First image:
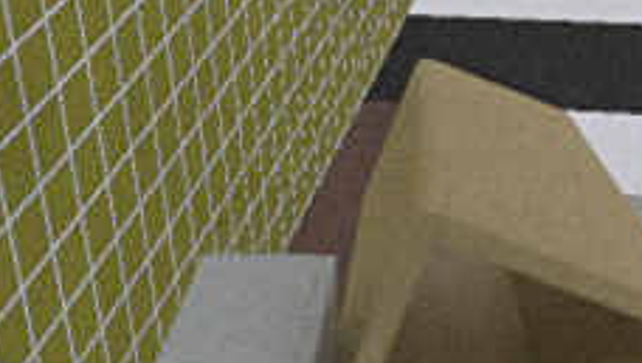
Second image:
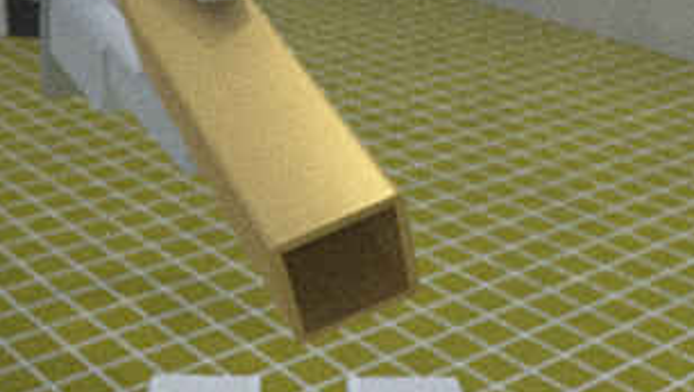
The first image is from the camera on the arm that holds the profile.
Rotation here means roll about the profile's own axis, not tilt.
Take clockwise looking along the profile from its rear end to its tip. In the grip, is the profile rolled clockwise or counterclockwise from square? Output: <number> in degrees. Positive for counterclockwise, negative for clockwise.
-21
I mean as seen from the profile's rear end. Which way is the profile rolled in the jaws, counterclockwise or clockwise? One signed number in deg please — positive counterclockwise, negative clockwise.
-21
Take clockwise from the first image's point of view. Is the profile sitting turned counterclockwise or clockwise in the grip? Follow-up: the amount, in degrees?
Clockwise, 21°
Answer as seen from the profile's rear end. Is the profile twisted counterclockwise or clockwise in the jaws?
Clockwise
